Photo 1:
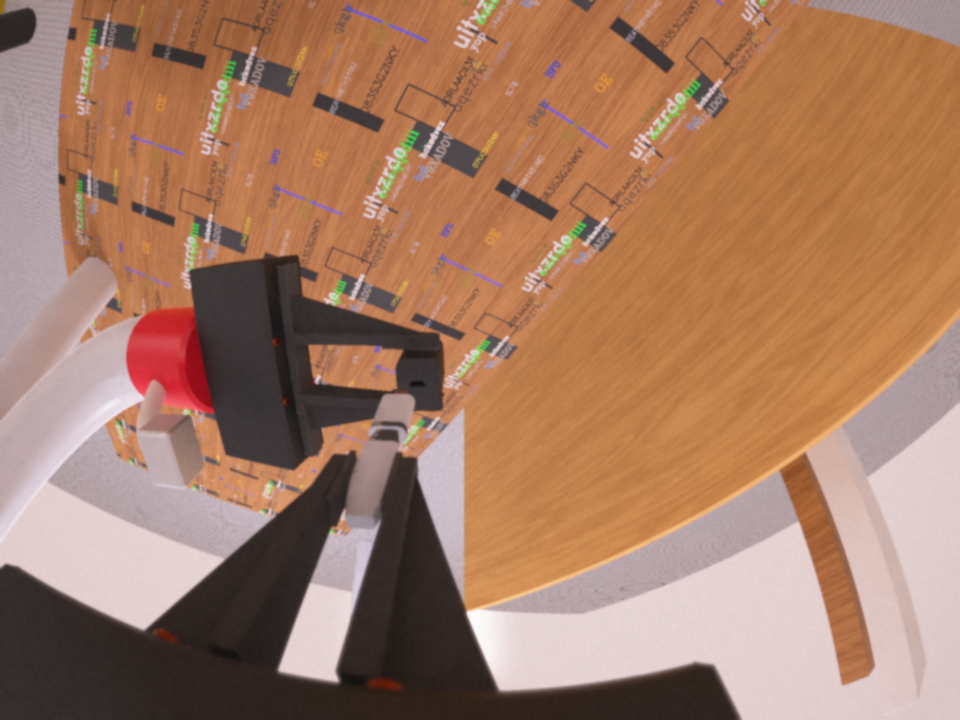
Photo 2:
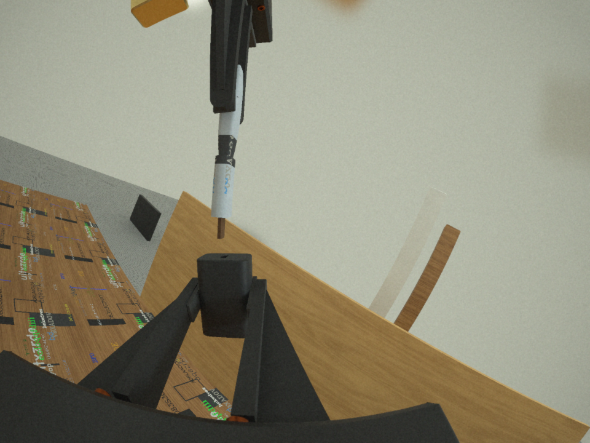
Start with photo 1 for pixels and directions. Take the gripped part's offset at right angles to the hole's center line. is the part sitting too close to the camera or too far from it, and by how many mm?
too far from the camera, 2.2 mm
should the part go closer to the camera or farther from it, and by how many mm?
closer to the camera, 2.2 mm
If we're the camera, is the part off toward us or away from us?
away from us
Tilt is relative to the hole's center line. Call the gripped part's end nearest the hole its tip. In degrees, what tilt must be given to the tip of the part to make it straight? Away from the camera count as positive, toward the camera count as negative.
+4°
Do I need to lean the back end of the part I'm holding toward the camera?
Yes.
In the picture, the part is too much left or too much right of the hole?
Too much left
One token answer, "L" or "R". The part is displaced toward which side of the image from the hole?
L
